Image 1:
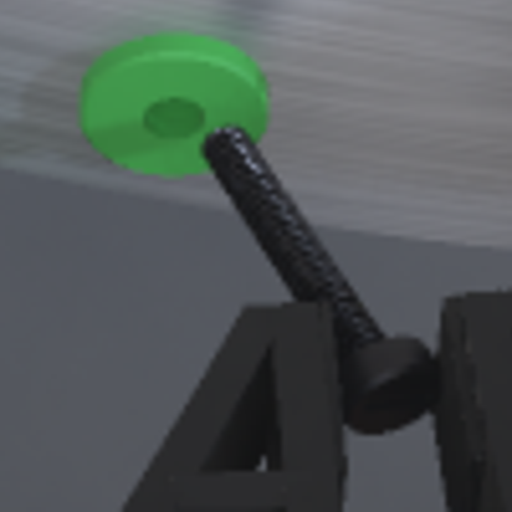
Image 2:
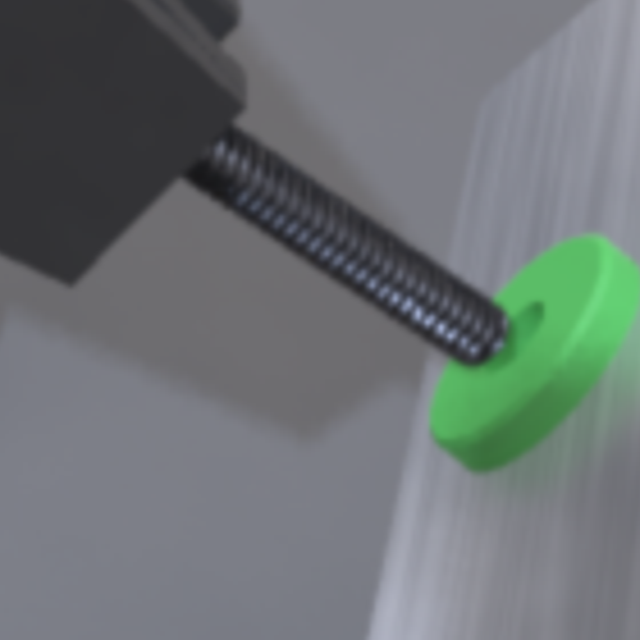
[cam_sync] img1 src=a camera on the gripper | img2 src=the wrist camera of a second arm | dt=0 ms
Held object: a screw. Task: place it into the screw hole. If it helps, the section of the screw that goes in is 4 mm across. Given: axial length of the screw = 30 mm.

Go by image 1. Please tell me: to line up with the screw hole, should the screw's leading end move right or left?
left
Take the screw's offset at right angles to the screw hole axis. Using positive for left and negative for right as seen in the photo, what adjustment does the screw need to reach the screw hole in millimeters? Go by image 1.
+3.7 mm
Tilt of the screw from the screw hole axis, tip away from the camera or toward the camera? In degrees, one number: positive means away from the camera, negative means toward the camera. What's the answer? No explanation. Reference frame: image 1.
1
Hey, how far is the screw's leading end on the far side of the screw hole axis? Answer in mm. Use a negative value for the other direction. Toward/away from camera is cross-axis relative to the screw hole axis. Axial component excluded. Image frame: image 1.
0.3
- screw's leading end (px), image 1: [223, 141]
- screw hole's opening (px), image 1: [174, 118]
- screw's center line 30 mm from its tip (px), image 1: [397, 401]
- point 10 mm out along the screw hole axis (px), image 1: [175, 206]
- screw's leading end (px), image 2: [484, 337]
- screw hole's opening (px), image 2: [514, 337]
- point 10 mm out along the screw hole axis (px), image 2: [379, 227]
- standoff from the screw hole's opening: 2.6 mm
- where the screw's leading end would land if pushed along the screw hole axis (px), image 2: [519, 366]
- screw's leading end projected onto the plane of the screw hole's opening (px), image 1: [222, 119]
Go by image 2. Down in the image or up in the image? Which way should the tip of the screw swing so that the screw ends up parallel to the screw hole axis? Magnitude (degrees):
down, 4°
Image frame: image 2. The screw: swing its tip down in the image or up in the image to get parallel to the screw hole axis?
down
